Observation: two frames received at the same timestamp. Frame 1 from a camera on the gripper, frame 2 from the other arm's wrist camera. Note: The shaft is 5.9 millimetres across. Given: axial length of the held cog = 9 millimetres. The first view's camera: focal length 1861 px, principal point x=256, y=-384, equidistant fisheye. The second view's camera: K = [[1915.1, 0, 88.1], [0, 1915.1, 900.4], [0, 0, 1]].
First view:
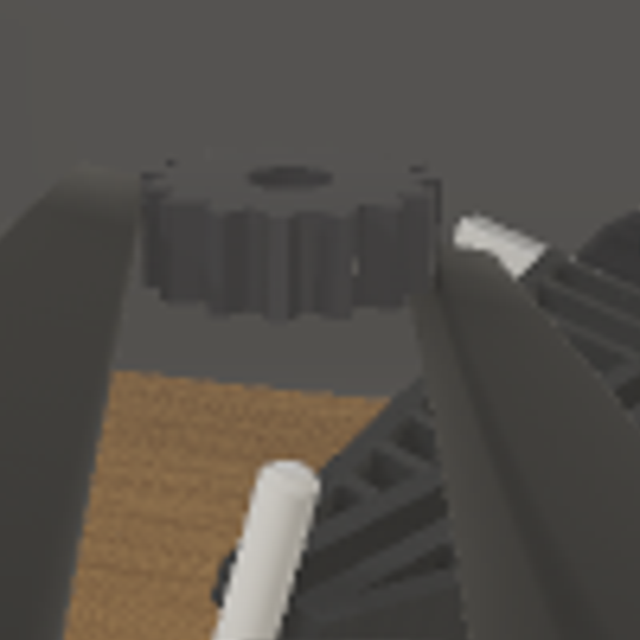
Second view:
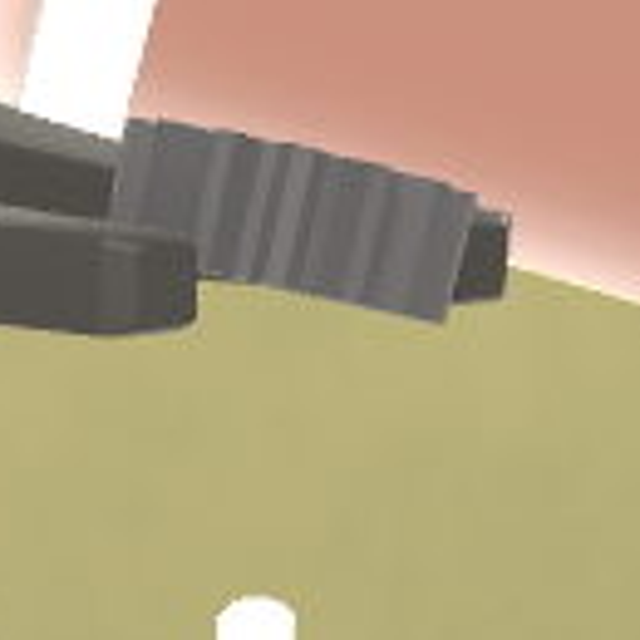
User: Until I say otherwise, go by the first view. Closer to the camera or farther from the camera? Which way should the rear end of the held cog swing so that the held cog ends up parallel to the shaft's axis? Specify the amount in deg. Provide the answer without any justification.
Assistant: 3° closer

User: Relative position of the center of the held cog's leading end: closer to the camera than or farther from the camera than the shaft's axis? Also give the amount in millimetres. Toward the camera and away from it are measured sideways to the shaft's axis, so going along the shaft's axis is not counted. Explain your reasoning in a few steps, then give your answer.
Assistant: The first view: leading end at x=289, y=275, shaft at x=292, y=469
The second view: leading end at x=271, y=287, shaft at x=257, y=604
Let g be the gap along the axis, d the offset away from the first view's camera, and s the offset to the right in the first view
s ≈ -4.8 mm
In the first view it looks 16.7 mm out along the axis: 0.89 g + 0.46 d + 0.01 s = 16.7
In the second view it looks 23.1 mm out along the axis: 0.97 g - 0.19 d - 0.13 s = 23.1
Solving: g = 22.0 mm, d = -6.1 mm
Answer: 6.1 mm closer

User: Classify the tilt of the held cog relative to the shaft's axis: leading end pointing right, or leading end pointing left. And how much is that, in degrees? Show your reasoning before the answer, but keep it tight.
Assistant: Leading end at x=289, y=275
10 mm back along its center line: x=290, y=166
If it were straight, that would be at x=315, y=171
The difference has a component of 25.9 px left
At about 11.57 px/mm, that's 25.9 / 11.57 = 2.2 mm
Its rear end leans asin(2.2 / 10) = 13° that way, so its leading end points right
Answer: 13° right
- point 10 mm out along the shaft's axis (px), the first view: x=317, y=378
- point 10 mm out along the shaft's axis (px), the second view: x=259, y=467
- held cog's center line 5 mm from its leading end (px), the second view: x=288, y=216
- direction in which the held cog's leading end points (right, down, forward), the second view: [-0.21, 0.93, 0.31]
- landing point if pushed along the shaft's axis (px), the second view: x=265, y=581
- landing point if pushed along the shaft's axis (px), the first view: x=234, y=485

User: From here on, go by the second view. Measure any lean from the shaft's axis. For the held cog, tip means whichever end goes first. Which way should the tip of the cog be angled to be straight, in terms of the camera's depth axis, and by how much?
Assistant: Away from the camera, 5°

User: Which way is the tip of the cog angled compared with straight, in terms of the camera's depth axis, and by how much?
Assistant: Toward the camera, 5°
